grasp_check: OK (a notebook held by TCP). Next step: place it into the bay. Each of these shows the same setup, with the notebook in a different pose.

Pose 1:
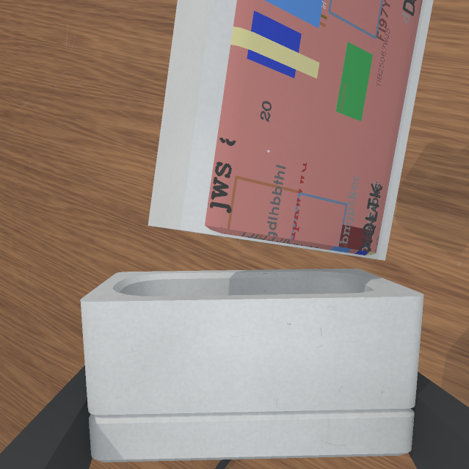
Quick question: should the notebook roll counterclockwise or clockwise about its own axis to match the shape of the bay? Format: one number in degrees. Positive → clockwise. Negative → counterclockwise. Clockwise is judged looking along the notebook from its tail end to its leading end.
26
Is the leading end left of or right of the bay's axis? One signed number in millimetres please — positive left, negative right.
-6.9
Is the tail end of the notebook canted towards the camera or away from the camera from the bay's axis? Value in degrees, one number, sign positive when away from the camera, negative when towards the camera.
5
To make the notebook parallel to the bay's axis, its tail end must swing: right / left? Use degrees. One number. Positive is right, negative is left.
-8
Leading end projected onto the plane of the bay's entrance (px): [273, 283]

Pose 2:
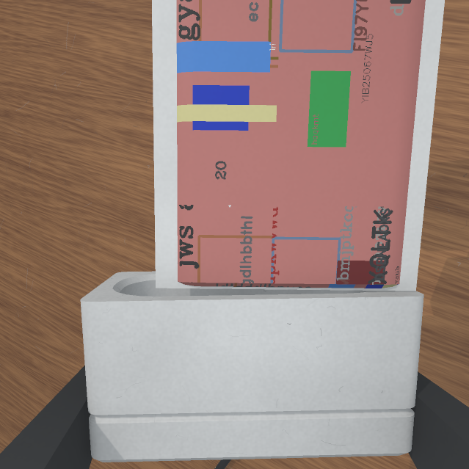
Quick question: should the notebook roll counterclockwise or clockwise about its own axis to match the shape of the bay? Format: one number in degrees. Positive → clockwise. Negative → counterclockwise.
-1
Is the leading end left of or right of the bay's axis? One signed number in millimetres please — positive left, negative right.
-8.3
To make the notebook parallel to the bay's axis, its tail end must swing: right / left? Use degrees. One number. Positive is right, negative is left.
-1
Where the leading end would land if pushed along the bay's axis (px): [280, 284]

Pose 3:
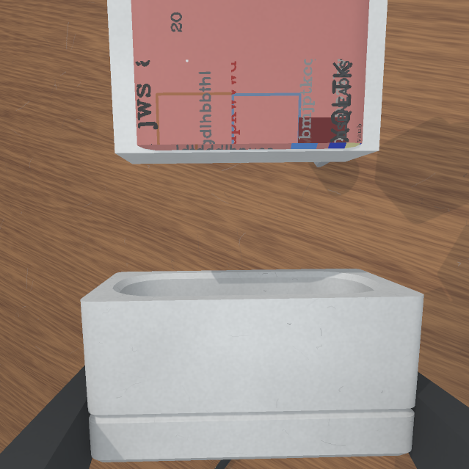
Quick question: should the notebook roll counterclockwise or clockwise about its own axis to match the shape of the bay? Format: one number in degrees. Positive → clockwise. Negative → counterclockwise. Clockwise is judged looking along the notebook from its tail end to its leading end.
0
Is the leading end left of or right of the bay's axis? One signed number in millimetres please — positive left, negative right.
0.0
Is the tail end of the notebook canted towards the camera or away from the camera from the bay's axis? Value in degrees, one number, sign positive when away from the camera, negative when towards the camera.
0
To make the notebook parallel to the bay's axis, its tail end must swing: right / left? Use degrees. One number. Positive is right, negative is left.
0
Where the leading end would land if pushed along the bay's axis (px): [244, 281]
